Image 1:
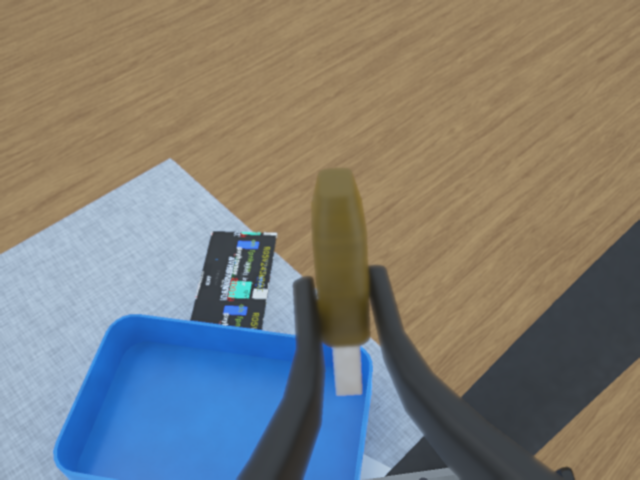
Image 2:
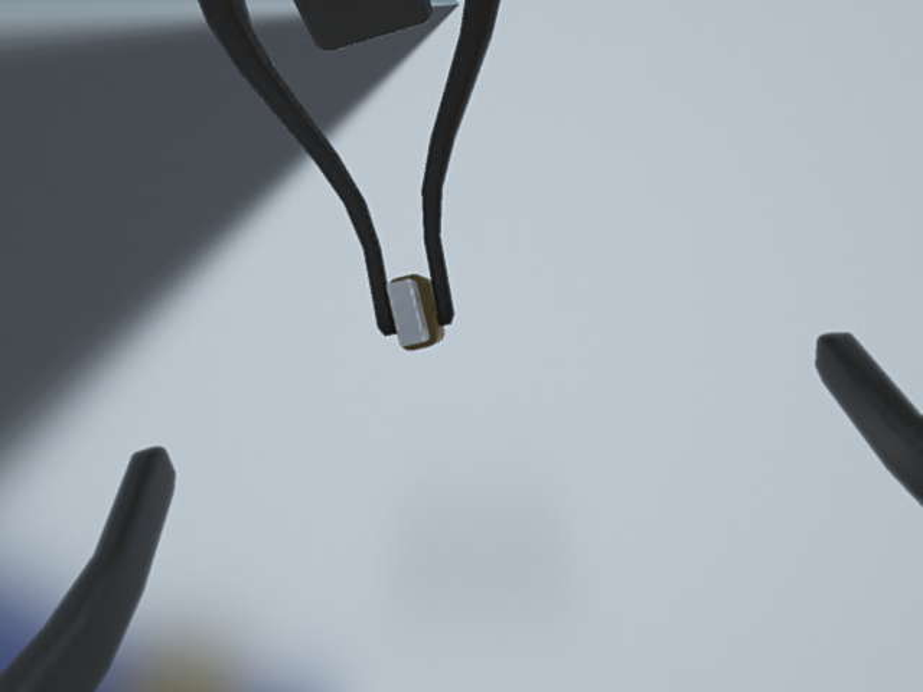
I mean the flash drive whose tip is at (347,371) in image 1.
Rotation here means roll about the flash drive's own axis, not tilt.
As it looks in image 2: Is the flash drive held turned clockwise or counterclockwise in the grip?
Counterclockwise
